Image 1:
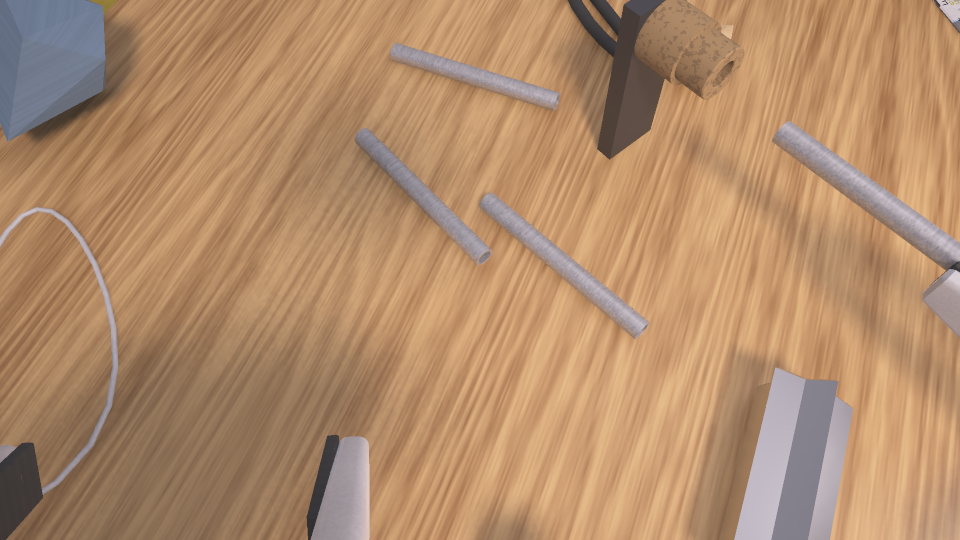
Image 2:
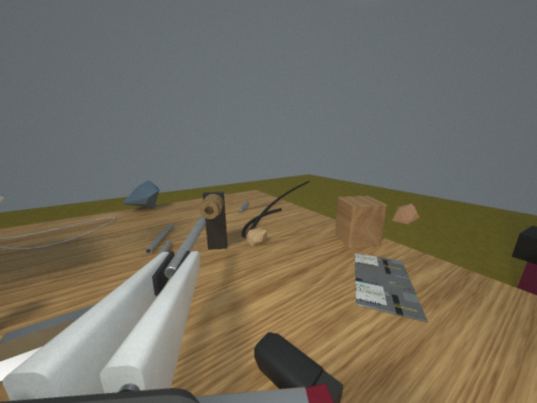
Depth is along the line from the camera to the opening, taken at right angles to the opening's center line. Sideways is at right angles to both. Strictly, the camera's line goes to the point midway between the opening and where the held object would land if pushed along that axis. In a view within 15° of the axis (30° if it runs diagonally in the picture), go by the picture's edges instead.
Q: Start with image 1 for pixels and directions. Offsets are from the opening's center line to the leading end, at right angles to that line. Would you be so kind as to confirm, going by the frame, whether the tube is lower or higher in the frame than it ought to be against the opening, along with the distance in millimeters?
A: Lower, 3.6 mm
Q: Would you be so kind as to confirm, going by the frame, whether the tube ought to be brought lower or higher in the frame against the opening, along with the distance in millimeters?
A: Higher, 3.6 mm
